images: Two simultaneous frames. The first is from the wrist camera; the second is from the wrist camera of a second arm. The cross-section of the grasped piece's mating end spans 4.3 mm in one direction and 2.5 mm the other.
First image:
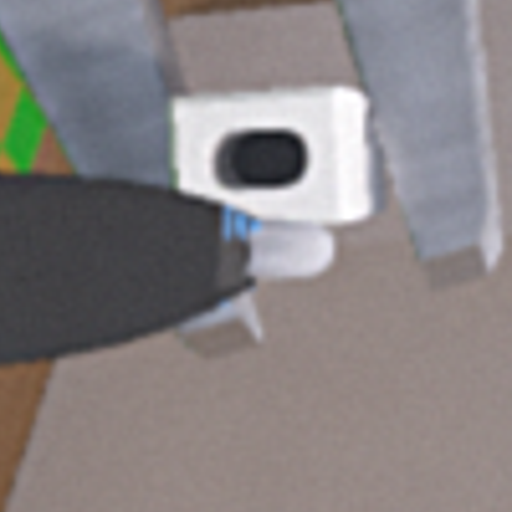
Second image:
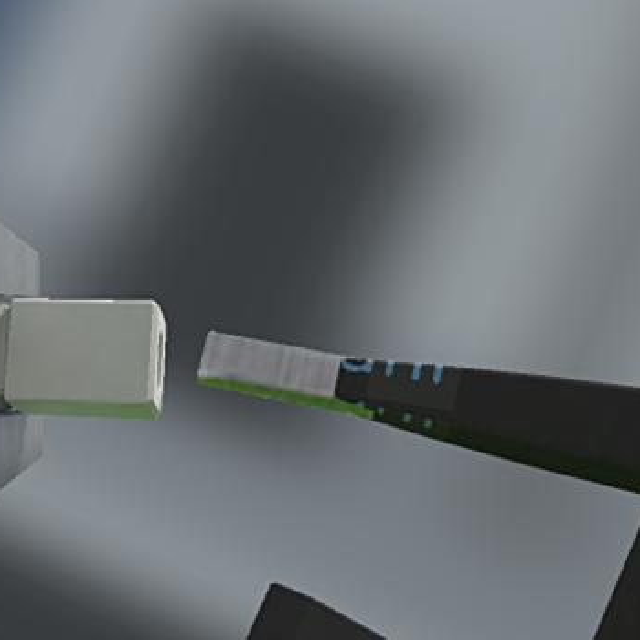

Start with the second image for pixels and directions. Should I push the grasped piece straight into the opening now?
No. Tilt the grasped piece's rear end 9° up in the image and 4° away from the camera, pivoting on its tip. Roll it 7° counterclockwise, as seen from its rear end. Move the grasped piece 4 mm toward the camera. Then guide it straight in.
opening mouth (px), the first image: [257, 159]
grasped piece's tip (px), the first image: [286, 246]
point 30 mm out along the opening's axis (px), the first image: [173, 160]
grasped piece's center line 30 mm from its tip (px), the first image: [65, 258]
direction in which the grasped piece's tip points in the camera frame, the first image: [0.46, -0.04, 0.89]
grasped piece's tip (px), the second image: [204, 357]
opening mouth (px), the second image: [159, 361]
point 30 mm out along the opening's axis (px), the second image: [598, 373]
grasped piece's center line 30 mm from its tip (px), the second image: [628, 438]
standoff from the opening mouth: 3 mm
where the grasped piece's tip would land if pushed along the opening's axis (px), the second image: [166, 356]
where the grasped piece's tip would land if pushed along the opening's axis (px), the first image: [292, 245]
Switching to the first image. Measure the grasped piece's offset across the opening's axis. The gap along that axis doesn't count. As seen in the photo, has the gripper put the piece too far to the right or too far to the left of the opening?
It has put it too far to the right.
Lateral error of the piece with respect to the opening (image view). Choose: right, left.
Right
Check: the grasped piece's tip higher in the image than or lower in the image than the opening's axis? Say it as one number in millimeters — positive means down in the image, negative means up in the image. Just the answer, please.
4
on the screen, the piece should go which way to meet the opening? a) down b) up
b
